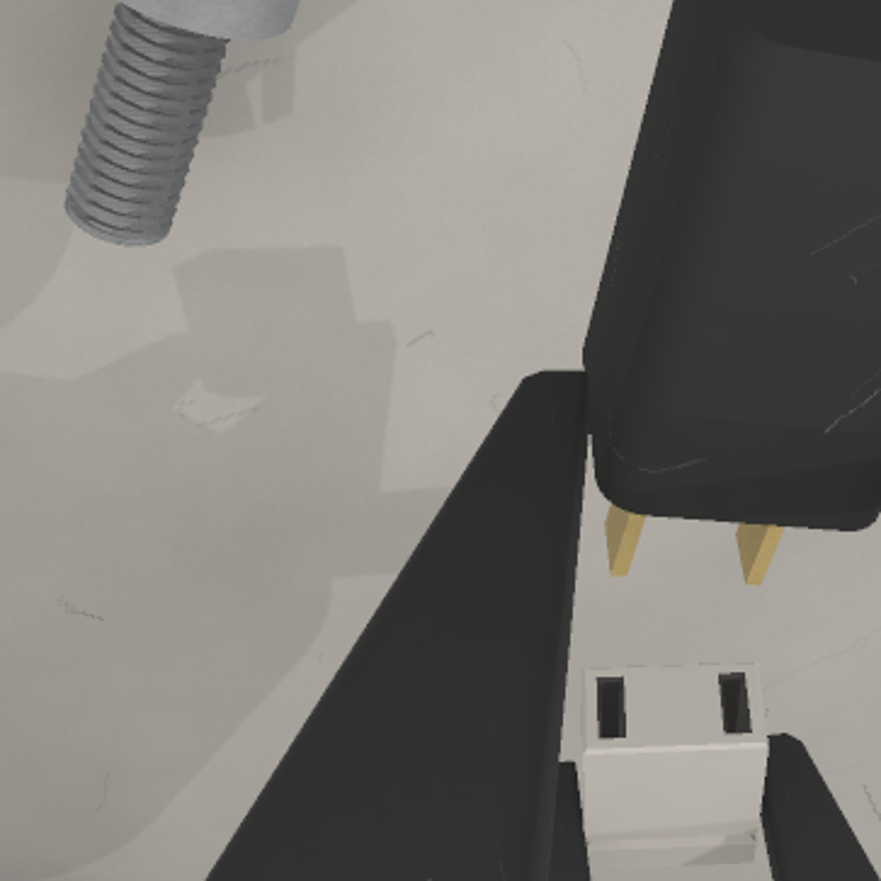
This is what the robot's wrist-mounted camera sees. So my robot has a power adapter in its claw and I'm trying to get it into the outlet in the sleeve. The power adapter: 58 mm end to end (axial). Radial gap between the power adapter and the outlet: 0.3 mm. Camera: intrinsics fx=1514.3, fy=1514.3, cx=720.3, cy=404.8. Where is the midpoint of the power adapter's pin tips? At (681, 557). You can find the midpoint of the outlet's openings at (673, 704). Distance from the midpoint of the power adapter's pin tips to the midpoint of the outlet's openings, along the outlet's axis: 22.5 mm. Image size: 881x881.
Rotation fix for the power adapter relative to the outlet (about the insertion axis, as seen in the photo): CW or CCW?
CW

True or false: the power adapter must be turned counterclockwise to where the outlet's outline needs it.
False

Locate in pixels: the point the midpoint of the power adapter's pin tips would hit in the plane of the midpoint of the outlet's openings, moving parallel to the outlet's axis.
(673, 704)

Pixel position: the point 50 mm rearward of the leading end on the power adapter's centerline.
(846, 95)

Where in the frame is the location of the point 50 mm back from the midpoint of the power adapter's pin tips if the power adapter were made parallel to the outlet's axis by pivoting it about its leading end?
(708, 81)

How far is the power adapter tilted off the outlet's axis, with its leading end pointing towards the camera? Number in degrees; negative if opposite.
1

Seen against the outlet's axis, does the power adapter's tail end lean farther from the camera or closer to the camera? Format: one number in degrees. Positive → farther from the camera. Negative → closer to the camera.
1

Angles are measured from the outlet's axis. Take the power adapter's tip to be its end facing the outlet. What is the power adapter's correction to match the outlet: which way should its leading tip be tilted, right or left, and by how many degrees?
Right, 11 degrees

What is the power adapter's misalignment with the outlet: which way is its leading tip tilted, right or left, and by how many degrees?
Left, 11 degrees

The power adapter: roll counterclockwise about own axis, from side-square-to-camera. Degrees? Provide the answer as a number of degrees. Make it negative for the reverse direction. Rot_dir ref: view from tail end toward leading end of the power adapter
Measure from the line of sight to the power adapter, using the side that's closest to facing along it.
21

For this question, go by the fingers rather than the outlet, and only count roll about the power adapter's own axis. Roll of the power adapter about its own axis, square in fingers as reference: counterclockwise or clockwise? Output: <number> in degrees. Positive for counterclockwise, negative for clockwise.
8

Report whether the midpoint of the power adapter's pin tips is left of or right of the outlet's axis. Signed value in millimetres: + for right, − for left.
0

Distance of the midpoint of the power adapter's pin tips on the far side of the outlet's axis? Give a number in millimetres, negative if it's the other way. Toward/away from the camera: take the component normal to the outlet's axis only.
0

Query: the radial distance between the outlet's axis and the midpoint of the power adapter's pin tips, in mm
0 mm
